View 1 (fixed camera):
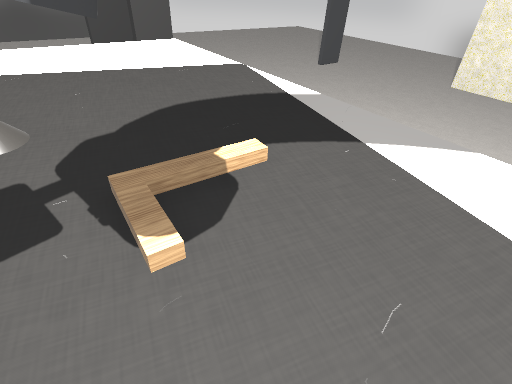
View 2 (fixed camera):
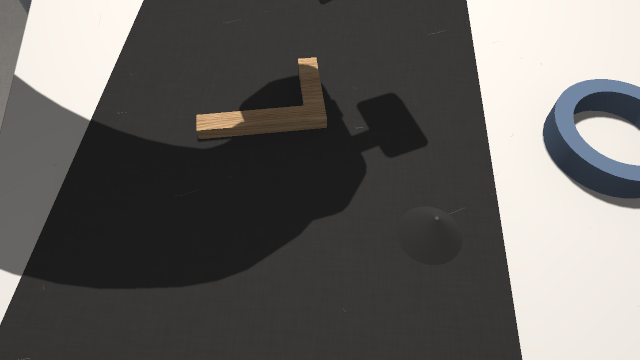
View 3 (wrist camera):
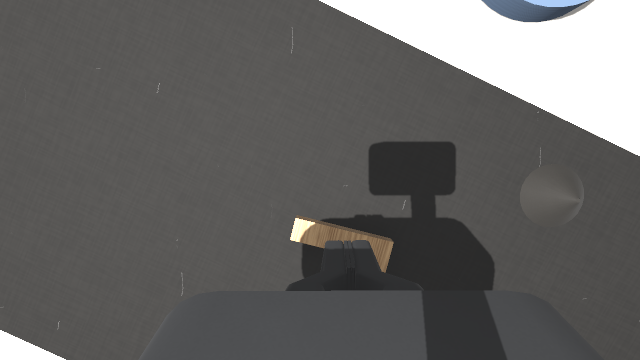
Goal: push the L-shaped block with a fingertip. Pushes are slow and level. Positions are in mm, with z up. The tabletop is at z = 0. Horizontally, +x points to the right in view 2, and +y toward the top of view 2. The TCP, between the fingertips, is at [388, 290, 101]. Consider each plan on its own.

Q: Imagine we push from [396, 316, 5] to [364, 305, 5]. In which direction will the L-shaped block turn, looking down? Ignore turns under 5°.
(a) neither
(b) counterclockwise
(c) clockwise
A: b

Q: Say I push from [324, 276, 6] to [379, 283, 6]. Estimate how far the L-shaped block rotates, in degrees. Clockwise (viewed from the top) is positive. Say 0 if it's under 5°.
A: 7

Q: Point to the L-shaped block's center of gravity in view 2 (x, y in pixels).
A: [279, 108]

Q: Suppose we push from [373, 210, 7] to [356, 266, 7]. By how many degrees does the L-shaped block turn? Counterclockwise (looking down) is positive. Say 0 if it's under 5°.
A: 19

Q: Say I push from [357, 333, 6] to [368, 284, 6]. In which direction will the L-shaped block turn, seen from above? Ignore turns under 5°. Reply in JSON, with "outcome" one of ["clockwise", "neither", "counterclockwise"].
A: {"outcome": "clockwise"}

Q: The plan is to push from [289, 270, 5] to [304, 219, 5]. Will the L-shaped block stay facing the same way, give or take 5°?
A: No

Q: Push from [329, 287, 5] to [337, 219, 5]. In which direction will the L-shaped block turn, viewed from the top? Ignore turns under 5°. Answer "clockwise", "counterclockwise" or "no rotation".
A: counterclockwise

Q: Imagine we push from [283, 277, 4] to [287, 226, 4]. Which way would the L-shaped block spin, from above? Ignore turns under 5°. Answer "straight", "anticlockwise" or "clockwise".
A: anticlockwise

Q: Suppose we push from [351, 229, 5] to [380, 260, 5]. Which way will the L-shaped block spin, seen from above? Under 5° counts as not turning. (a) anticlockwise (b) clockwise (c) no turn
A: a
